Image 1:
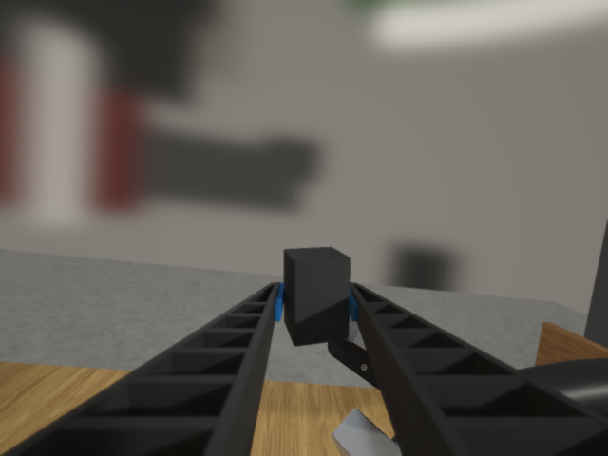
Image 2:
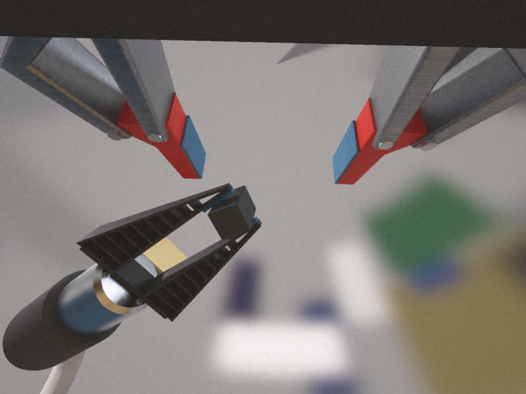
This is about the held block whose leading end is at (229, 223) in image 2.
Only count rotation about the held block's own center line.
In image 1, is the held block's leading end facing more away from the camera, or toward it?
Away

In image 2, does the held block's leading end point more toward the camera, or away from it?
Toward

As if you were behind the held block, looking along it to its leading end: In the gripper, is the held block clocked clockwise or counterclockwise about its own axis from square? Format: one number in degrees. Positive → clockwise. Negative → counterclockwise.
-13.6
